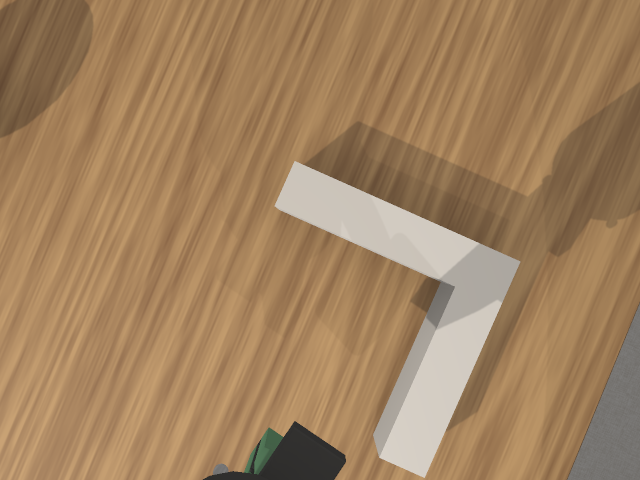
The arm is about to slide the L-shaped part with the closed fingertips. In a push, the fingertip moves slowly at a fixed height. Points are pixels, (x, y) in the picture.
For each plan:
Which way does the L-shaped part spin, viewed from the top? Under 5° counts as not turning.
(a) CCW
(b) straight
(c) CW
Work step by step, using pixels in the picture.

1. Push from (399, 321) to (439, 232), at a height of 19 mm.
Center of mass: (410, 294)
The line of the push goes through the center of mass.
That leaves almost no lever to turn it.
Answer: b
